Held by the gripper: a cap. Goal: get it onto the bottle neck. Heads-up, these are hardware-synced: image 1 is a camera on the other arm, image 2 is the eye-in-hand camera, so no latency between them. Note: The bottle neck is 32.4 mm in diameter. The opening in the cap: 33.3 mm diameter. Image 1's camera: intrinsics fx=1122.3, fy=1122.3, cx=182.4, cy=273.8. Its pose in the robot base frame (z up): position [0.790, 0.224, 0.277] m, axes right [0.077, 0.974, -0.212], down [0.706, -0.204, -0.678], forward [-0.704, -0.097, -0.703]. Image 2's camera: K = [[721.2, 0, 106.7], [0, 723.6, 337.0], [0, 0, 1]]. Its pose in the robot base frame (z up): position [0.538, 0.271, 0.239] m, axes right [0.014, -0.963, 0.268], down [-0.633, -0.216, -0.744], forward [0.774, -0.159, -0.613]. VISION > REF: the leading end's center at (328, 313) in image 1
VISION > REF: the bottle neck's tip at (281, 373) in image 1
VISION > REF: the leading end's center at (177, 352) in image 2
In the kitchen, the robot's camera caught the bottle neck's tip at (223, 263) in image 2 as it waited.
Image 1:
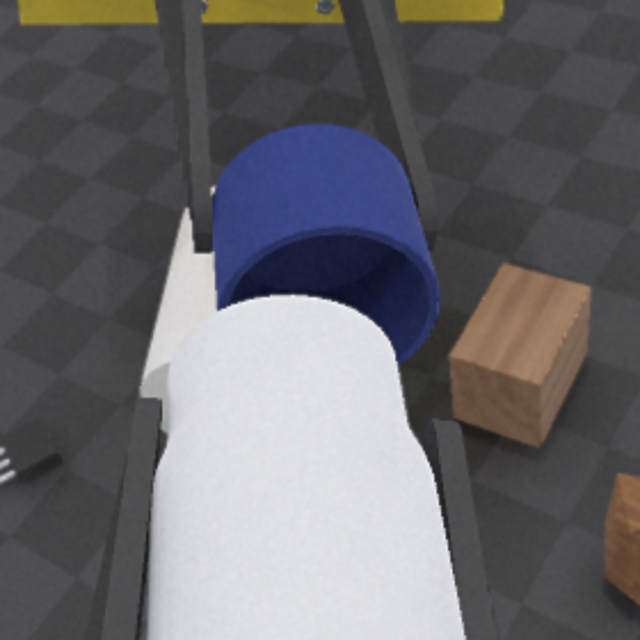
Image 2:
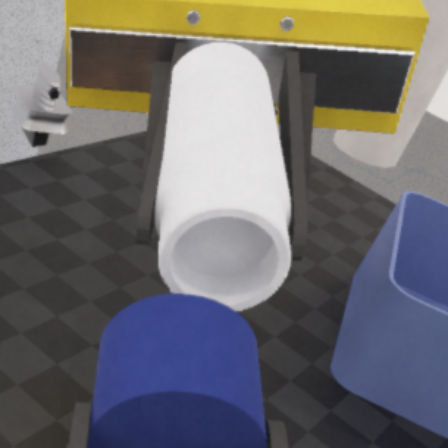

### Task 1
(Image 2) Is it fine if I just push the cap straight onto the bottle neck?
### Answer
No. Tilt the cap's back end 3° nearer to the camera, pivoting on its leading end. Shift the cap 11.0 mm to the right and 9.1 mm nearer to the camera. Then guide it straight on.
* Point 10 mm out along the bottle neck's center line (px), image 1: (277, 323)
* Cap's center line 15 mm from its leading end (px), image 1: (318, 255)
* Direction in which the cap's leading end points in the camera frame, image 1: [0.02, 0.65, -0.76]
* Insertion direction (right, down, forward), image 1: [0.00, 0.68, -0.73]
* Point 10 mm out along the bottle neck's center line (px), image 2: (224, 287)
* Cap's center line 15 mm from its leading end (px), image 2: (177, 401)
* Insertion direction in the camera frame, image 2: [0.10, -0.66, 0.75]
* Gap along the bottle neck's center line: 22.8 mm
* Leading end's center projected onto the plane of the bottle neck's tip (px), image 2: (179, 293)
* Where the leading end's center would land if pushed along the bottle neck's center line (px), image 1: (342, 421)

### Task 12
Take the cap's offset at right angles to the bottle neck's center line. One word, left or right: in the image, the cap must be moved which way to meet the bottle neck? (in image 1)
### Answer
left
